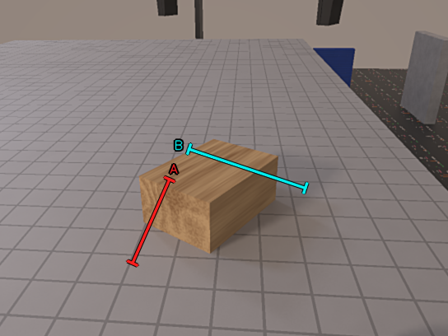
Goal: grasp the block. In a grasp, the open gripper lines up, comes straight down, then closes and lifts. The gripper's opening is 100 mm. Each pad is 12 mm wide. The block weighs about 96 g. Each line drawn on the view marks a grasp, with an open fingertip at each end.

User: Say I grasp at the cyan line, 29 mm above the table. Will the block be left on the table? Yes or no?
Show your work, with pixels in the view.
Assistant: Open fingertips: (189, 149) and (305, 188)
Way in: clear.
The fingers overlap it by 6 mm from their tips.
Width at the pads: 56 mm
Once gripped, the pads press on it head-on.
Weight: about 96 g
Center of mass: (212, 188), 22 mm horizontally from the middle of where it's gripped
The pads can hold that.
Answer: No
